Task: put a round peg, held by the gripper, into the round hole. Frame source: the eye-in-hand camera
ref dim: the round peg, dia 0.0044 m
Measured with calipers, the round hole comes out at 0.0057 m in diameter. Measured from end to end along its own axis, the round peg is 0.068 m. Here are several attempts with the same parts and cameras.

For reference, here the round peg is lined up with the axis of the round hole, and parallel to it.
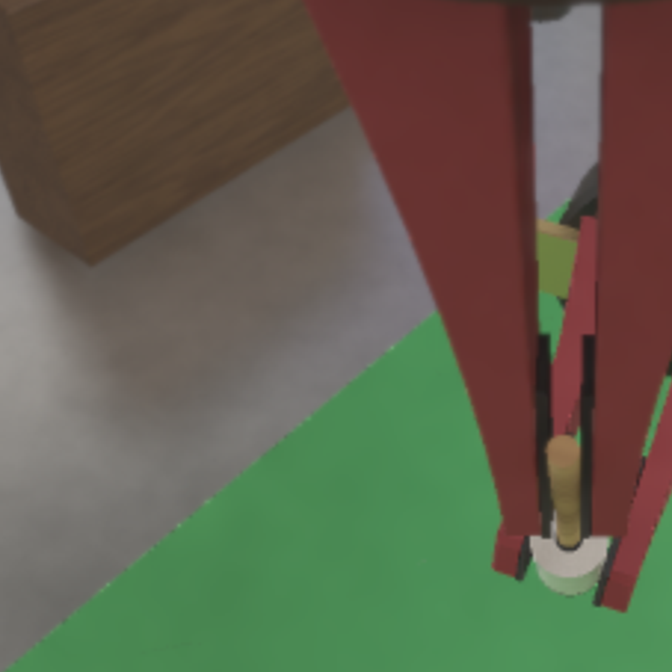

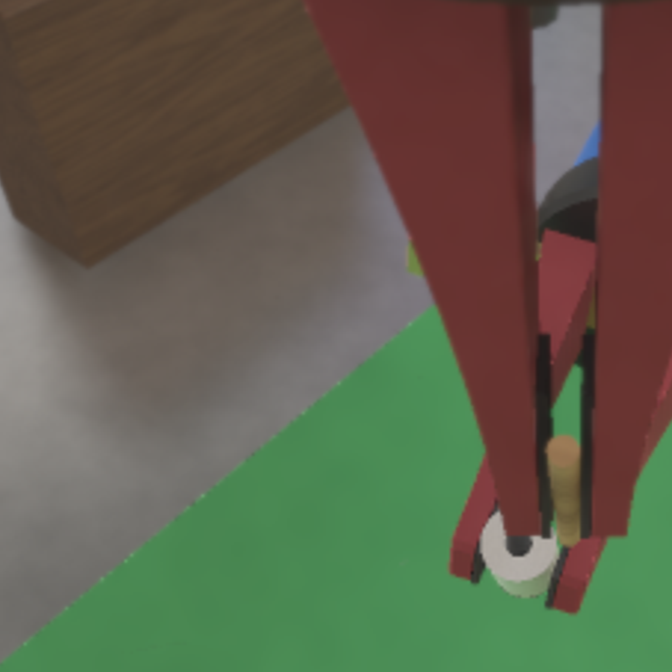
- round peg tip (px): (568, 535)
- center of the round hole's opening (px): (518, 543)
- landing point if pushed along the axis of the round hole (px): (569, 545)

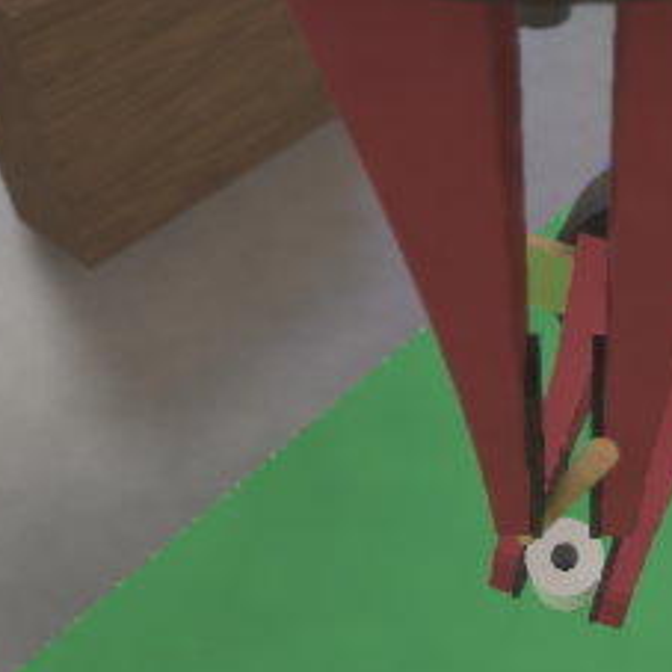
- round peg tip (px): (527, 533)
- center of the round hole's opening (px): (564, 556)
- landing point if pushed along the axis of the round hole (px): (529, 539)

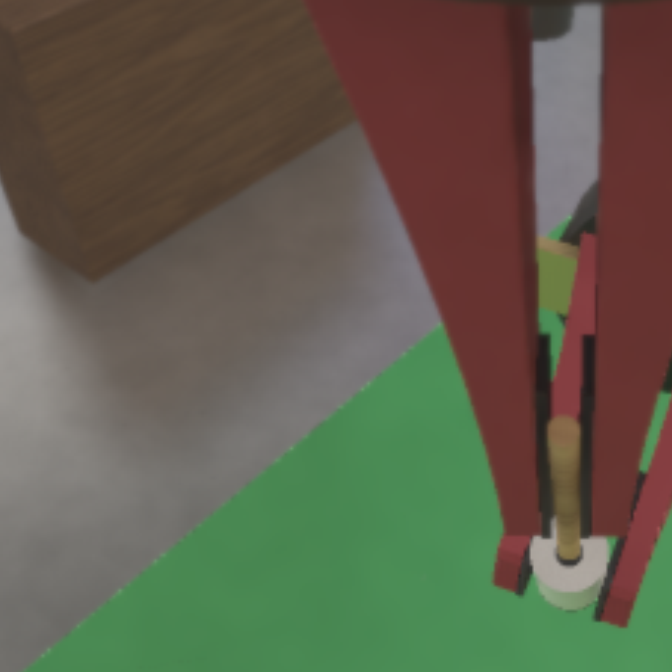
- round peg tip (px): (569, 548)
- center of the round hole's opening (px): (569, 552)
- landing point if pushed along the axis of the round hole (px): (569, 552)

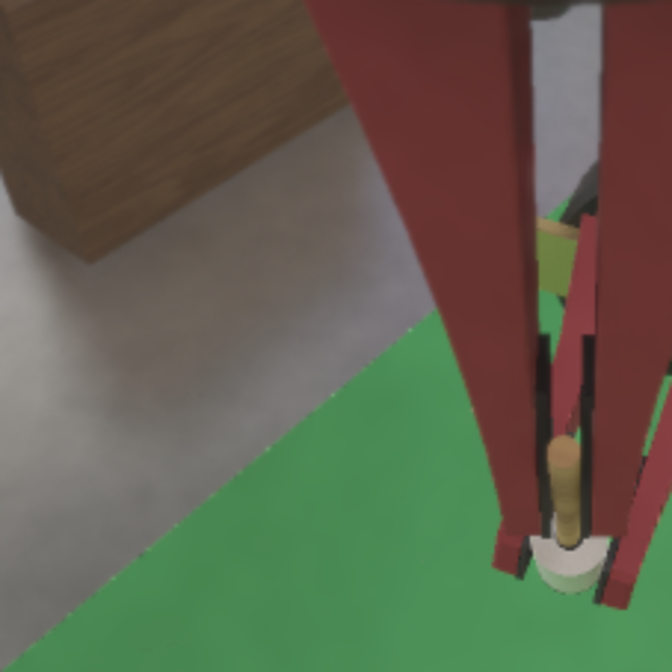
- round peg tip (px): (568, 534)
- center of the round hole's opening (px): (569, 536)
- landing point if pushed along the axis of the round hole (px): (568, 537)

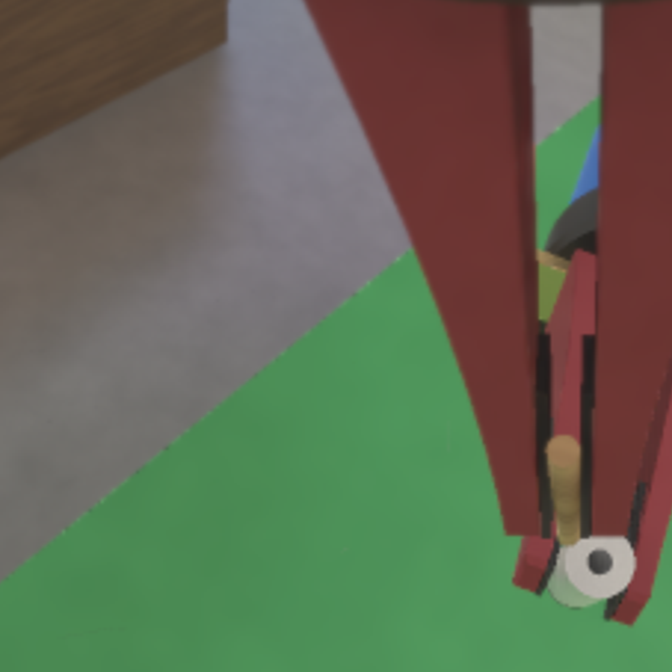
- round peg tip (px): (568, 535)
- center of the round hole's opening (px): (599, 561)
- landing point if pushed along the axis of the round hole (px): (550, 551)

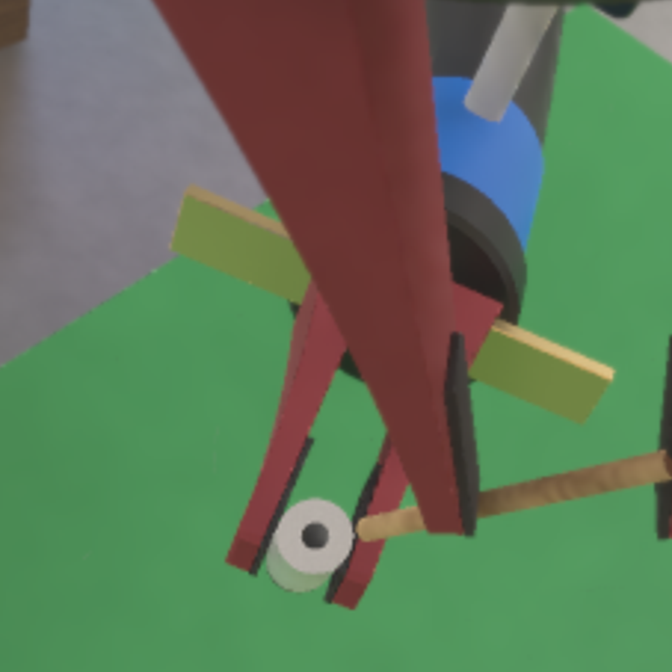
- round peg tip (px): (366, 529)
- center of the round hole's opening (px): (315, 535)
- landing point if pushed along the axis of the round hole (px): (345, 553)
